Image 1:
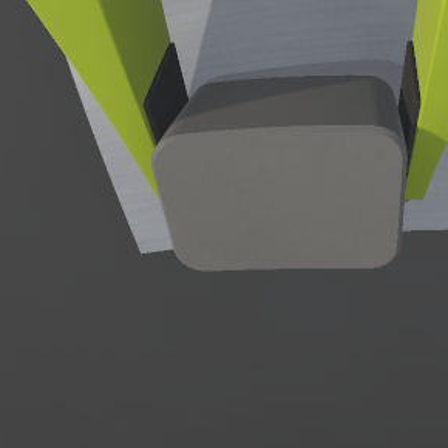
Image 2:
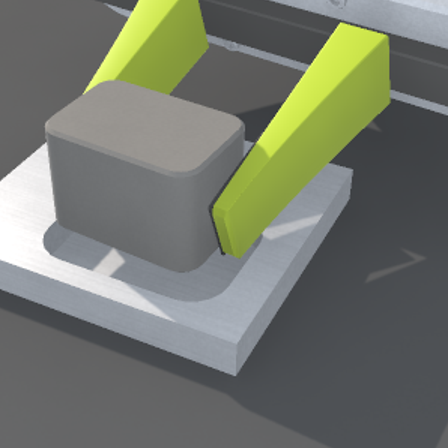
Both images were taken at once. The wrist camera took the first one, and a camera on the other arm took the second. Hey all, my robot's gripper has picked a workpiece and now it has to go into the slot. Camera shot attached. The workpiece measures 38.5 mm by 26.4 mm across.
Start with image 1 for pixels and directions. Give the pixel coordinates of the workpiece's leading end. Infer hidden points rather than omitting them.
(294, 137)

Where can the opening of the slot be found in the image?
(308, 143)

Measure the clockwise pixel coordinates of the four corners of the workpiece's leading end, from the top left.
(192, 87), (391, 78), (387, 191), (211, 195)

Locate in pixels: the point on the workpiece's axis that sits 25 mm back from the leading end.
(280, 202)

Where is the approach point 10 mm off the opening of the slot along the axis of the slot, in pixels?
(305, 165)

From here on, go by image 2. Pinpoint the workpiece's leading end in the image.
(148, 219)

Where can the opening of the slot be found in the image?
(153, 235)

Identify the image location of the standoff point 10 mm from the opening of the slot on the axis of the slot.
(151, 200)

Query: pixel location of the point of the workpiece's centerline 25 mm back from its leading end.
(144, 127)

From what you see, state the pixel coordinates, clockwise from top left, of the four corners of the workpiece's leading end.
(51, 222), (114, 170), (245, 217), (188, 277)

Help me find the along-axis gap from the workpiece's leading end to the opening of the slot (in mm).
1.9 mm

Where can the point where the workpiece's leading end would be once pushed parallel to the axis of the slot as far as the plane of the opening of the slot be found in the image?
(149, 226)

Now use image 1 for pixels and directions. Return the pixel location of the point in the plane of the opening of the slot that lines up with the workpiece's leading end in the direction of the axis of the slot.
(294, 134)

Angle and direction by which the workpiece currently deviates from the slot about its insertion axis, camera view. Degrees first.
4° clockwise

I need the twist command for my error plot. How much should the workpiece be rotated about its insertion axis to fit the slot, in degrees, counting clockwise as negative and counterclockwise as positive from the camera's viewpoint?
4°

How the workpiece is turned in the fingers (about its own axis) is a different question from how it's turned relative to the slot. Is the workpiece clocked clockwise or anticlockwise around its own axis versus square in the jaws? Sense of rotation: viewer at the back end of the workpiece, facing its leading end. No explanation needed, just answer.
Anticlockwise

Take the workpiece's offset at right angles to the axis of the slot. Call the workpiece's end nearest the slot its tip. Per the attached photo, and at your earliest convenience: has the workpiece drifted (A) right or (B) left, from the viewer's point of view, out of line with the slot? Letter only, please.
B

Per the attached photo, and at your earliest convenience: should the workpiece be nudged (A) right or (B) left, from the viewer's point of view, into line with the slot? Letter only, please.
A

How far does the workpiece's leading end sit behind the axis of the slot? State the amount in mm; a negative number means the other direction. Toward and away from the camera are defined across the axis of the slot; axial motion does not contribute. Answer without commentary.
-1.6

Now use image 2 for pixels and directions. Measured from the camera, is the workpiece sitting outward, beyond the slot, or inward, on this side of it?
Outward

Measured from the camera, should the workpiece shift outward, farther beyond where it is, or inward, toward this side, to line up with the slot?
Inward
